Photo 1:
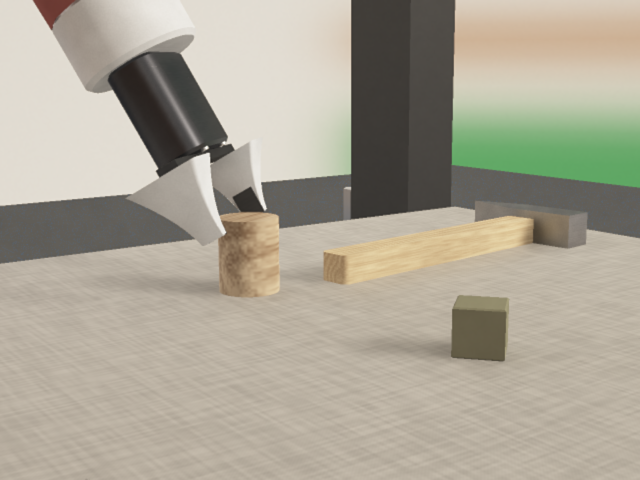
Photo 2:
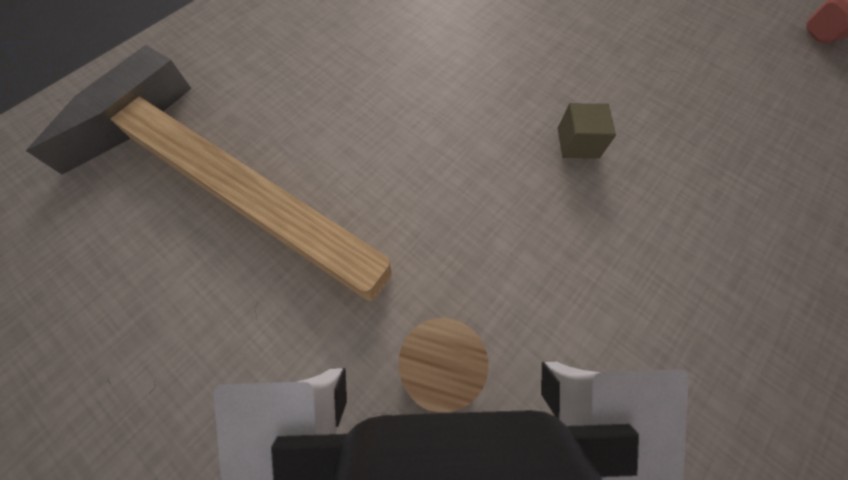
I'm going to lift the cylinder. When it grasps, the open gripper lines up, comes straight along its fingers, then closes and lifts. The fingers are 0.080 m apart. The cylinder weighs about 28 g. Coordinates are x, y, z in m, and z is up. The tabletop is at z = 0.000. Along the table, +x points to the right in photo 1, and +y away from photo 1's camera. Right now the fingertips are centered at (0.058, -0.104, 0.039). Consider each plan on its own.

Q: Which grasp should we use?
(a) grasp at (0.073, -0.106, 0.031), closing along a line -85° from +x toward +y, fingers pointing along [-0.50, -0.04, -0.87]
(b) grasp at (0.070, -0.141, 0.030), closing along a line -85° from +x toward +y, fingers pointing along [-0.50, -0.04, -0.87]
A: (a)

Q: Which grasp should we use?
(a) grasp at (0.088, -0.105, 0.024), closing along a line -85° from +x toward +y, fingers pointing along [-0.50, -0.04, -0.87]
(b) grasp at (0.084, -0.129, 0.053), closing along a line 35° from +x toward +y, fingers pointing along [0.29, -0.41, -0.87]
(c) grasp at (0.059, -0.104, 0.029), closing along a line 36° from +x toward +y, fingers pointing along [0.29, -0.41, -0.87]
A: (c)

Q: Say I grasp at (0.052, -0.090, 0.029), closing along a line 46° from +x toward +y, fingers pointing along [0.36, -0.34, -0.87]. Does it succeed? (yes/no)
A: no

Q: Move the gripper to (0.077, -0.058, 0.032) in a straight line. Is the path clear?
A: No

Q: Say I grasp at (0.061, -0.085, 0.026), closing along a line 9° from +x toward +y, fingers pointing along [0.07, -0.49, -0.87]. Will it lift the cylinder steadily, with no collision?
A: No

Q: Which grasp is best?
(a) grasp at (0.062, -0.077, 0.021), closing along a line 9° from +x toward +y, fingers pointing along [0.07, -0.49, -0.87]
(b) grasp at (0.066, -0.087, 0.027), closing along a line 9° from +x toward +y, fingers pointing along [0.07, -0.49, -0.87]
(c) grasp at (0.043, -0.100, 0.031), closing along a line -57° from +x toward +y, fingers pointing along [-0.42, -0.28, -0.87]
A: (c)

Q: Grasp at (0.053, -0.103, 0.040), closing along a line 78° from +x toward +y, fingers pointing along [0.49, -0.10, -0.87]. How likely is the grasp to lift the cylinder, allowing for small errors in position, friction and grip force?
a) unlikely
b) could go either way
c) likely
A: b

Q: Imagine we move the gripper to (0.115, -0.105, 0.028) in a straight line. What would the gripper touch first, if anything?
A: Nothing
